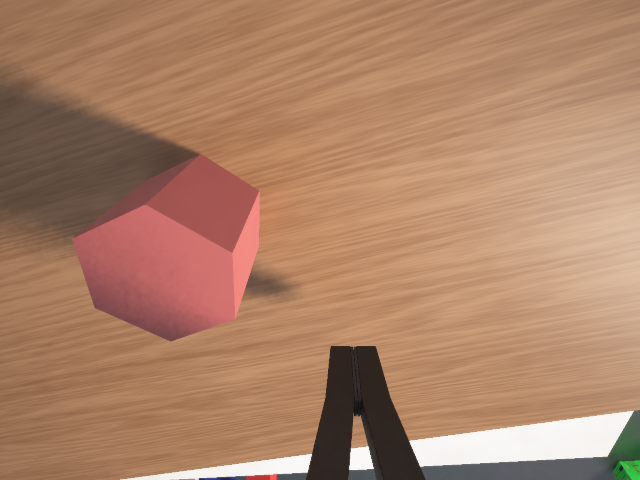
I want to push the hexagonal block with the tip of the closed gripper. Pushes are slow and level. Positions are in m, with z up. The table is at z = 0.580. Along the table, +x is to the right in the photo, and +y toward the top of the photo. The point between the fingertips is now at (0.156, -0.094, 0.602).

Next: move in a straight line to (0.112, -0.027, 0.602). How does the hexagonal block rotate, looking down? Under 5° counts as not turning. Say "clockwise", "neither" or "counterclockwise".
counterclockwise
